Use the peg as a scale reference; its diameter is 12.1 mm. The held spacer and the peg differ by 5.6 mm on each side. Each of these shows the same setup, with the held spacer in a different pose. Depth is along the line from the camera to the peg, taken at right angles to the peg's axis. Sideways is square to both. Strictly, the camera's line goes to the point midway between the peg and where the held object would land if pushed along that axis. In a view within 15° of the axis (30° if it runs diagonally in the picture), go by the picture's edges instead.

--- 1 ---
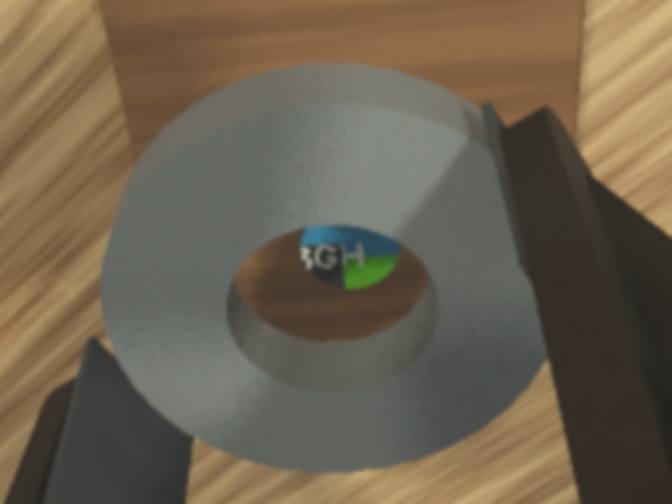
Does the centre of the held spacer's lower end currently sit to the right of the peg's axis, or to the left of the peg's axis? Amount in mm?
left, 2.3 mm

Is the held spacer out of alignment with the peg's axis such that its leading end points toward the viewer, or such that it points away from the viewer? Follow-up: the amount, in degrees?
0°

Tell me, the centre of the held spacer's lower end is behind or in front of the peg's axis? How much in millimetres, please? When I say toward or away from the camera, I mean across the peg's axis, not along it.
in front, 2.5 mm
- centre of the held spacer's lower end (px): (332, 265)
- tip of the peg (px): (350, 248)
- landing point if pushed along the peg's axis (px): (331, 232)
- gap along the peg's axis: 6.8 mm

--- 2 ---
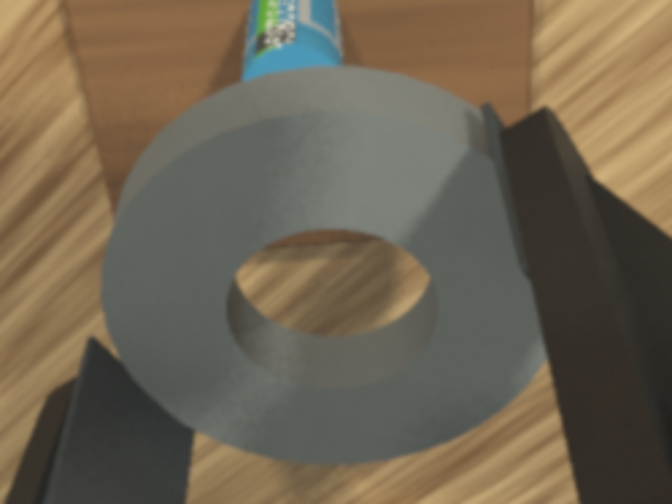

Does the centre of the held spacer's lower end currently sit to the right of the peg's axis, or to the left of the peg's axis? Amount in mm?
right, 4.1 mm

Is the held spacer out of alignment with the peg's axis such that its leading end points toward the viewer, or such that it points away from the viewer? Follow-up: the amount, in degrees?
toward, 6°

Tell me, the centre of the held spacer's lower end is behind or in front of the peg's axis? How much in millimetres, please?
behind, 16.1 mm
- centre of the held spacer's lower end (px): (332, 262)
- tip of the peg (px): (293, 96)
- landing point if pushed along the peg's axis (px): (330, 217)
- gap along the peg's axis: 10.5 mm

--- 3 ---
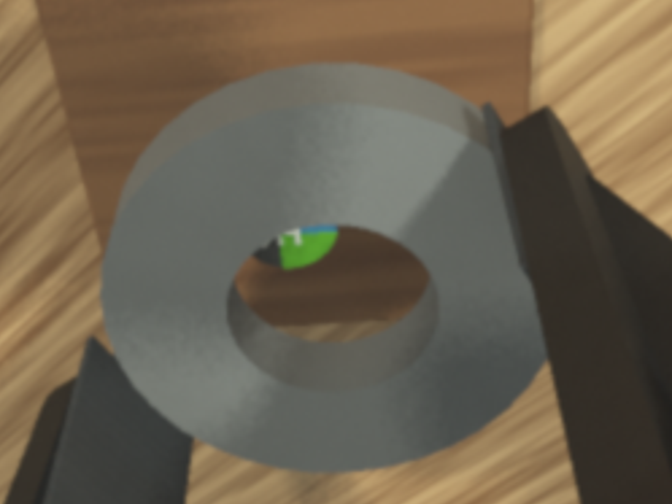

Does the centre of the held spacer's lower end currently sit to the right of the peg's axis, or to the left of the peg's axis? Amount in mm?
right, 5.4 mm

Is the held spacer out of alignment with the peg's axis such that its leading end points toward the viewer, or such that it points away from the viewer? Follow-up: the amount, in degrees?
0°

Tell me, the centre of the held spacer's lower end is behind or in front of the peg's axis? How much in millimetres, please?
behind, 2.9 mm
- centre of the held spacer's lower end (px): (332, 265)
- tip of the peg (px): (286, 225)
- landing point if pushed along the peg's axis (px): (331, 247)
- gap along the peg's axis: 3.7 mm

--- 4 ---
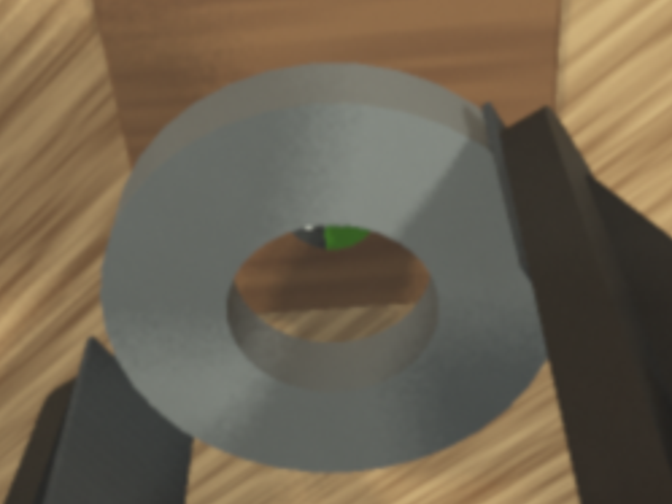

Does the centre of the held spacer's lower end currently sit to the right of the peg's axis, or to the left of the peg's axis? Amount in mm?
0.0 mm

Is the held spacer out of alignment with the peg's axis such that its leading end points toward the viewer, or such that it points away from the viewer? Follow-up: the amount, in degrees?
0°

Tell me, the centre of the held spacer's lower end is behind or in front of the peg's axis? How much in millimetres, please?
0.0 mm
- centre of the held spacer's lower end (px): (332, 265)
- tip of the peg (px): (331, 209)
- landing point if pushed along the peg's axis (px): (331, 209)
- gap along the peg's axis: 12.0 mm

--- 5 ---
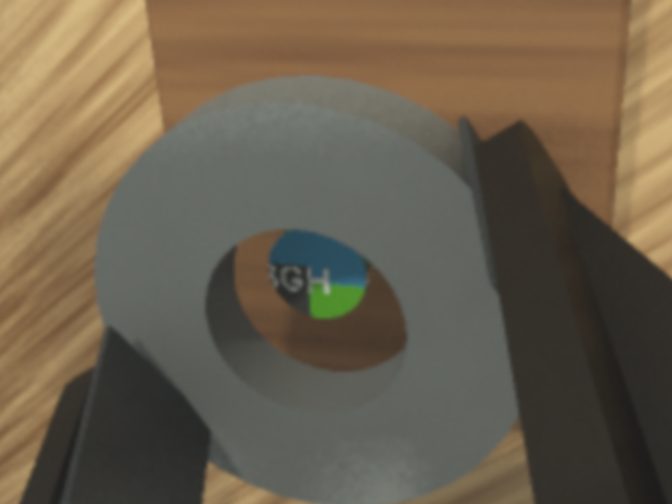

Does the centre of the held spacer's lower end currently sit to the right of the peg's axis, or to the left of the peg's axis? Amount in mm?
right, 2.0 mm

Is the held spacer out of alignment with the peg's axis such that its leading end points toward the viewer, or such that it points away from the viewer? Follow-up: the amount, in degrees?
0°
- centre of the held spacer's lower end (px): (327, 287)
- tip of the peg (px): (316, 273)
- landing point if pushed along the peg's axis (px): (331, 281)
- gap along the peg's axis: 1.5 mm

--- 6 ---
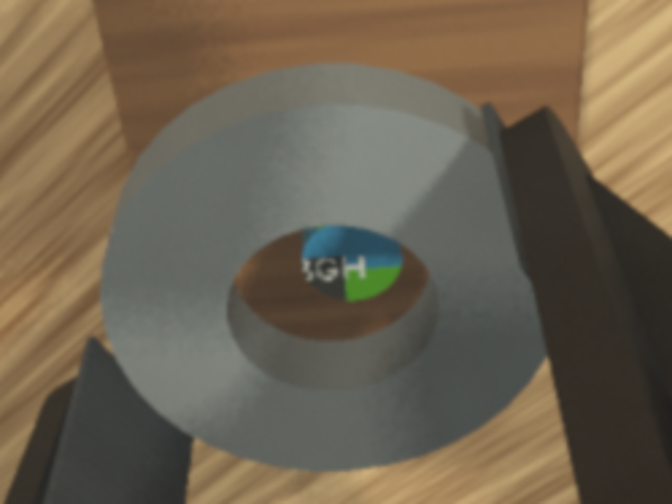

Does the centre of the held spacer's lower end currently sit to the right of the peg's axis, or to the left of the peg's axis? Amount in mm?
left, 2.5 mm

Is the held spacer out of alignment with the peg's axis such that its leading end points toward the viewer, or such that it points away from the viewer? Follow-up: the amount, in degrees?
0°

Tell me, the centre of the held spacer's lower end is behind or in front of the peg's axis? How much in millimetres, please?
in front, 3.0 mm
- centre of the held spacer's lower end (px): (331, 264)
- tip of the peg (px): (351, 260)
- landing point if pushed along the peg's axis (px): (330, 241)
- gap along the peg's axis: 4.6 mm

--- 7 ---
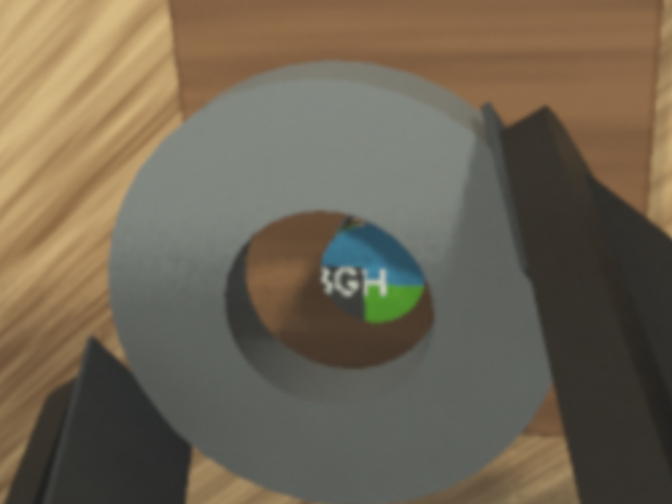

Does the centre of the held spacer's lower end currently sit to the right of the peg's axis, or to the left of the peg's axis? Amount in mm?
left, 2.8 mm

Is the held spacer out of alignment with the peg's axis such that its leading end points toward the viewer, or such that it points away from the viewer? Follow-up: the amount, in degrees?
0°

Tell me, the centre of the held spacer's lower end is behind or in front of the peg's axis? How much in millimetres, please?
behind, 2.1 mm
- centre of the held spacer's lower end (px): (343, 280)
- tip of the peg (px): (372, 274)
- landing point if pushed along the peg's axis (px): (343, 279)
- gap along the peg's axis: 0.2 mm

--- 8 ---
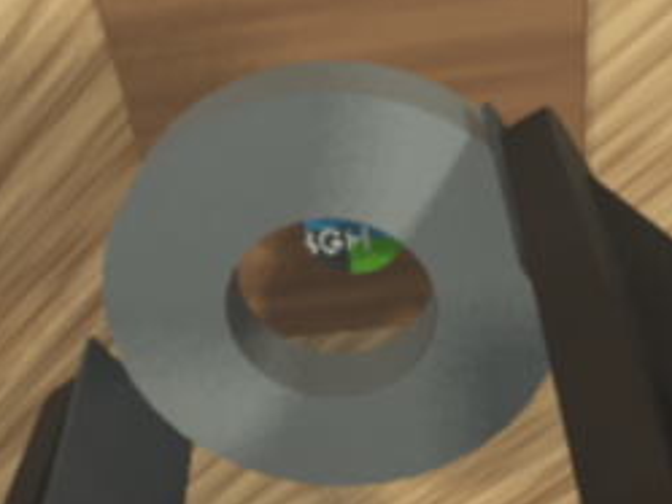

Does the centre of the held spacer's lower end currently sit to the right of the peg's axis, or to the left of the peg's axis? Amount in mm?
left, 2.3 mm

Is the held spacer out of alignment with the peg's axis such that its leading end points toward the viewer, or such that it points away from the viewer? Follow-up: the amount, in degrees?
away, 5°

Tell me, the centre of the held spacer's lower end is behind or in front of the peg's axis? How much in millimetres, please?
behind, 1.0 mm
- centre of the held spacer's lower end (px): (336, 271)
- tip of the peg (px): (355, 232)
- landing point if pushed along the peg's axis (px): (335, 239)
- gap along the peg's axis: 6.6 mm
